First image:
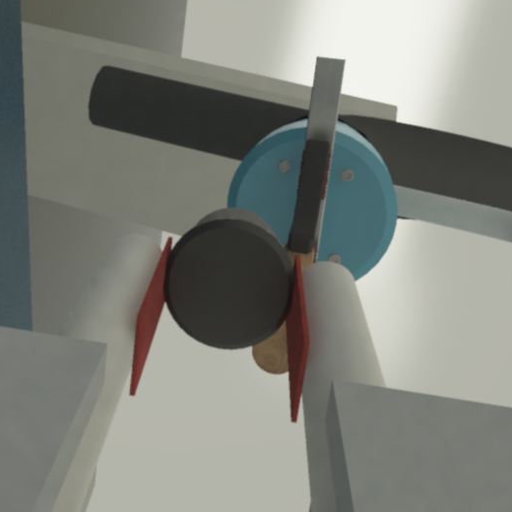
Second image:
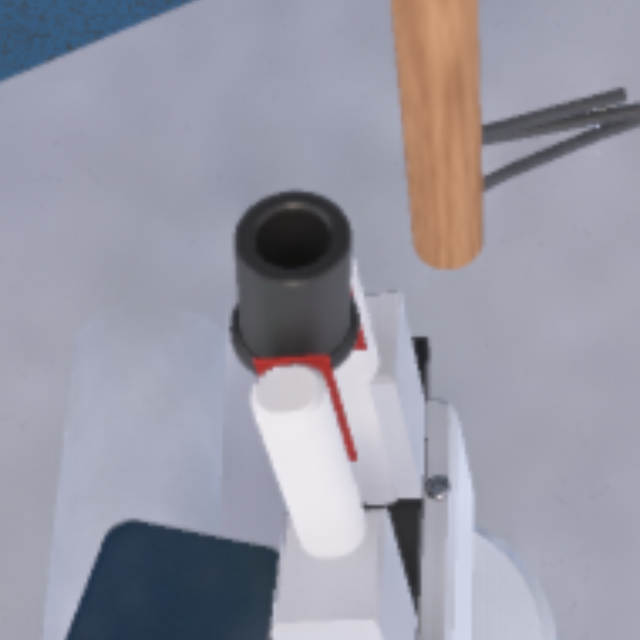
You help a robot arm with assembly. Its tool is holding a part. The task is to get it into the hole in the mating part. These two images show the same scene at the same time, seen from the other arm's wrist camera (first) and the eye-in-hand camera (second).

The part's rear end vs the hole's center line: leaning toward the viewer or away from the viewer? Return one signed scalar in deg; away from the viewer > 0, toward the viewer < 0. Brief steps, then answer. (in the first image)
Tip at (275, 352)
10 mm back along its center line: (279, 334)
If it were straight, that would be at (273, 336)
The difference has a component of 2.7 px toward the viewer
At about 4.46 px/mm, that's 2.7 / 4.46 = 0.6 mm
Its rear end leans asin(0.6 / 10) = 3° that way, so its tip points away from the viewer
Answer: -3
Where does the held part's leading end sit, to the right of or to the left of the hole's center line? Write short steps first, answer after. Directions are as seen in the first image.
Tip at (275, 352), hole at (232, 253)
Gap along the axis ≈ 15.5 mm
Pushed straight in, it lands at (277, 381)
Its miss has a component of 43.3 px to the right
Scale that way ≈ 5.48 px/mm
Offset = 43.3 / 5.48 = 7.9 mm
Answer: Right
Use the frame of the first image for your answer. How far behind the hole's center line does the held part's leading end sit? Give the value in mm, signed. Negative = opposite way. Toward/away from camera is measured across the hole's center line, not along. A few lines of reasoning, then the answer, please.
The first image: tip at (275, 352), hole at (232, 253)
The second image: tip at (448, 238), hole at (293, 235)
Let g be the gap along the axis, d the offset away from the first image's camera, and s the offset to the right in the first image
s ≈ 7.9 mm
In the first image it looks -18.7 mm out along the axis: 0.2 g - 0.97 d + 0.14 s = -18.7
In the second image it looks -1.7 mm out along the axis: 0.61 g - 0.22 d - 0.76 s = -1.7
Solving: g = 15.6 mm, d = 23.6 mm
Answer: 23.6
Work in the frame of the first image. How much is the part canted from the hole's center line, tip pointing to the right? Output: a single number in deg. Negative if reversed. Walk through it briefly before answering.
Tip at (275, 352)
10 mm back along its center line: (279, 334)
If it were straight, that would be at (273, 336)
The difference has a component of 5.8 px to the right
At about 4.59 px/mm, that's 5.8 / 4.59 = 1.3 mm
Its rear end leans asin(1.3 / 10) = 7° that way, so its tip points to the left
Answer: -7
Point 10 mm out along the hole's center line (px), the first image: (233, 243)
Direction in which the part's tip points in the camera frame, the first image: [-0.23, 0.13, -0.96]
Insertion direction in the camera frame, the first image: [-0.10, 0.07, -0.99]
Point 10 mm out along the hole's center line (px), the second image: (291, 190)
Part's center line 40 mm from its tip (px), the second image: (437, 52)
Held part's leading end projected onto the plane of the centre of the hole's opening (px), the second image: (442, 307)
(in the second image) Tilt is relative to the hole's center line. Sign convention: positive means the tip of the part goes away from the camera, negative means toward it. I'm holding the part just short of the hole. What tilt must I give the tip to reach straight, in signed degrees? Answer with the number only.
-6
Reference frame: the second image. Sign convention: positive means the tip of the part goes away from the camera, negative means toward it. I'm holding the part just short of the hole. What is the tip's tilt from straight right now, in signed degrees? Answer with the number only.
6
